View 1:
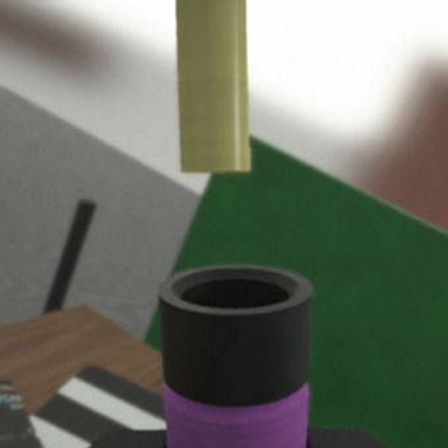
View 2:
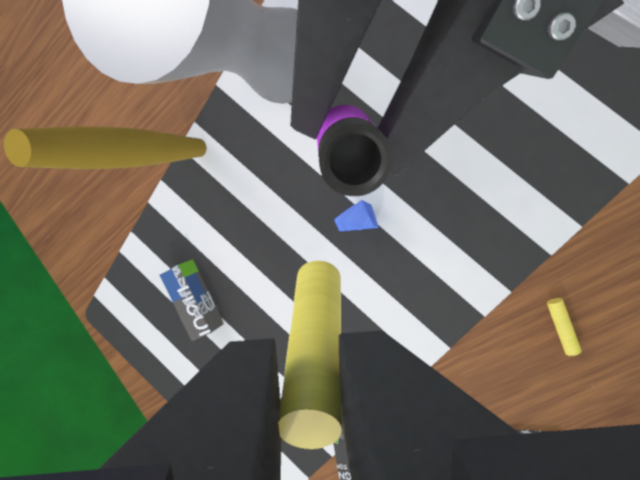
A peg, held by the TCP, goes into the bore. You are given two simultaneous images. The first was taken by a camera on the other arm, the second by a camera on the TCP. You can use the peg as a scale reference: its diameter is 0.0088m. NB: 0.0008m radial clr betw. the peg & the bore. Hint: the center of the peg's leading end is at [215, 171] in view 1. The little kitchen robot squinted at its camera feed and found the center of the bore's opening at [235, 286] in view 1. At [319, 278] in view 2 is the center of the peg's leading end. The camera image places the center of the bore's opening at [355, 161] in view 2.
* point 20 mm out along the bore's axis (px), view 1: [233, 55]
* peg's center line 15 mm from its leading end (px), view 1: [212, 44]
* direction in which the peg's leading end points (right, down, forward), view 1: [0.02, 0.98, 0.21]
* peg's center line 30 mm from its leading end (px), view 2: [310, 405]
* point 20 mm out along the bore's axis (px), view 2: [368, 191]
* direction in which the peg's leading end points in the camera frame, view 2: [0.04, -0.54, 0.84]
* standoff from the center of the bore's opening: 7.6 mm
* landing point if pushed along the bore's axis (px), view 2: [318, 261]
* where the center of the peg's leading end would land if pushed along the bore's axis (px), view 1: [216, 230]
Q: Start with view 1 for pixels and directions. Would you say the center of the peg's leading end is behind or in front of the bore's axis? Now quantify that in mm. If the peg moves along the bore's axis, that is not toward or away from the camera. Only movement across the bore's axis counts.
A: behind, 23.1 mm
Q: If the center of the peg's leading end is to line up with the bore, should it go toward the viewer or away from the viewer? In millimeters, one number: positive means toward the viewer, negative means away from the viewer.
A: 23.1
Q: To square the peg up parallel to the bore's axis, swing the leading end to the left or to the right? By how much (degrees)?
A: 0°
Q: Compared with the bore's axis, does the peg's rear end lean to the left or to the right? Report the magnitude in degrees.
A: 0°
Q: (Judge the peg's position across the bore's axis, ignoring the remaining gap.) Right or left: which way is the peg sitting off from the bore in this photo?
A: left
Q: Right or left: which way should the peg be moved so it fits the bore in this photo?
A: right
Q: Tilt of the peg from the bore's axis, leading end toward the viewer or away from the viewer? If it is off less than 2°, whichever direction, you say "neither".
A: toward
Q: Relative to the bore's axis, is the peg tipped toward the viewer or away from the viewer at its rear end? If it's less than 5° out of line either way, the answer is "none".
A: away
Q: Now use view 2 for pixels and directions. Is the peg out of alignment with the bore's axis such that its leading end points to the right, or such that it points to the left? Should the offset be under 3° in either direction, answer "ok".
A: right
